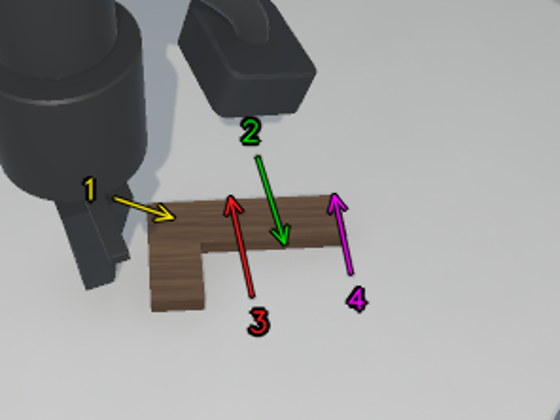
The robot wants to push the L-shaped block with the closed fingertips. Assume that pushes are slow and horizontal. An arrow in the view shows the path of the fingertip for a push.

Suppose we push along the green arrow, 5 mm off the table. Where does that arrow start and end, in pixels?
From (257, 157) to (284, 243)

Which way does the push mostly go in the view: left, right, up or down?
down

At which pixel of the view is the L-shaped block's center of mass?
(228, 237)

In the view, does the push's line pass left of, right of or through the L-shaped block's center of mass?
Right of it

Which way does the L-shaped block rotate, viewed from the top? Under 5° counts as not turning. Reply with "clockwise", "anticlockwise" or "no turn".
clockwise
